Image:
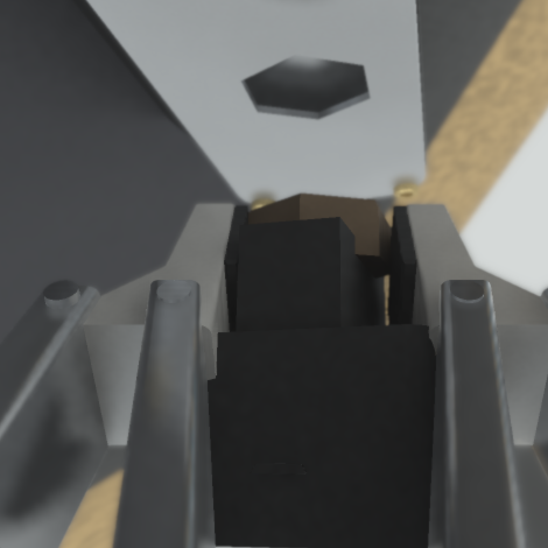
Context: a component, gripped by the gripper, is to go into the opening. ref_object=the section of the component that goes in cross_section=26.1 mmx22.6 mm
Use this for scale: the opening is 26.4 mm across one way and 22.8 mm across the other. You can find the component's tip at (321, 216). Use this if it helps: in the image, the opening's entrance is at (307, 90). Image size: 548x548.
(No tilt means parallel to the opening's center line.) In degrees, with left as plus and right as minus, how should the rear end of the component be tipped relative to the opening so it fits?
-3°
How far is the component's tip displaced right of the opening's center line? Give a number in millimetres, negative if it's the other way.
1
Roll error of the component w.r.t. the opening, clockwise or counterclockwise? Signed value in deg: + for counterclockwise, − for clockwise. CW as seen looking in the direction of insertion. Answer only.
6
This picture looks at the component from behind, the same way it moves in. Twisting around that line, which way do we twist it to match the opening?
Clockwise.
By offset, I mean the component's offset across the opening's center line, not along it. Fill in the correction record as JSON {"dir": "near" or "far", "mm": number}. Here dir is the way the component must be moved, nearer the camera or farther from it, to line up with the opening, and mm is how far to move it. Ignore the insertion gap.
{"dir": "far", "mm": 5}
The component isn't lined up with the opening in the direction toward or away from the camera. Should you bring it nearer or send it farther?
Farther
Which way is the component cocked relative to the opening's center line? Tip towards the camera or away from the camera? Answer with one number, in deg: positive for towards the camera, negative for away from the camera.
0
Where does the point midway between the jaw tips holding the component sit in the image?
(320, 259)
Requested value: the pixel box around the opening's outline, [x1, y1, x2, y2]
[243, 56, 369, 118]
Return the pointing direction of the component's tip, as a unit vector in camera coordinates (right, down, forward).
[0.00, -0.95, 0.30]
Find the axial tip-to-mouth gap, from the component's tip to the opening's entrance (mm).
27
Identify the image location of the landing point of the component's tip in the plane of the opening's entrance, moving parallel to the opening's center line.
(312, 77)
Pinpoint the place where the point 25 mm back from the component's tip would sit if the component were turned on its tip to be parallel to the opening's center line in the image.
(329, 361)
